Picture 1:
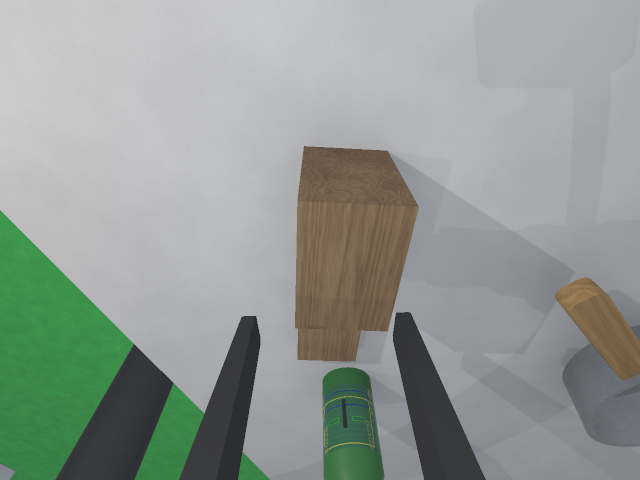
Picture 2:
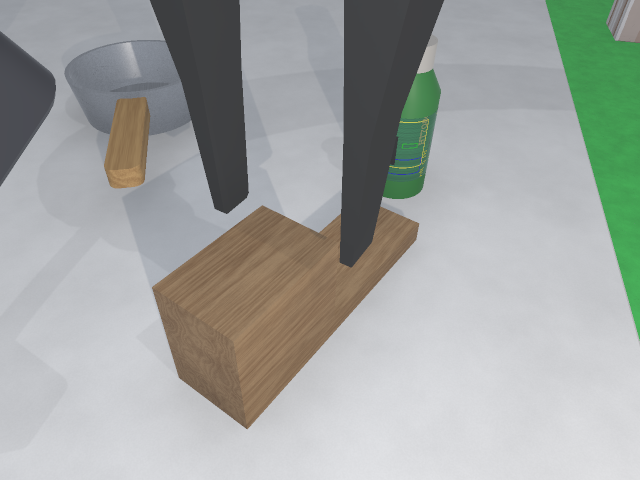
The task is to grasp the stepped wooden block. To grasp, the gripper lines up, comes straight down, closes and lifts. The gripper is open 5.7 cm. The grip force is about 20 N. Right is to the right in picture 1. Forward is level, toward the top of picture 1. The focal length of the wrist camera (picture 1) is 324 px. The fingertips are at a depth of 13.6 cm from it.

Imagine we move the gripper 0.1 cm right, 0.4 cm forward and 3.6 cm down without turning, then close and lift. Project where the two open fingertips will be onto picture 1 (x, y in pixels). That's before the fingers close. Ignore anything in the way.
[270, 266] and [382, 263]

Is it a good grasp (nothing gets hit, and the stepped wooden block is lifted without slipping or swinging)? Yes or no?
No

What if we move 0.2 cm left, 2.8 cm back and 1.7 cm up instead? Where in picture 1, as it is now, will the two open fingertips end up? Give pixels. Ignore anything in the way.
[255, 403] and [390, 400]

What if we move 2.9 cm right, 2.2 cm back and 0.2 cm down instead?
[326, 356] and [450, 353]
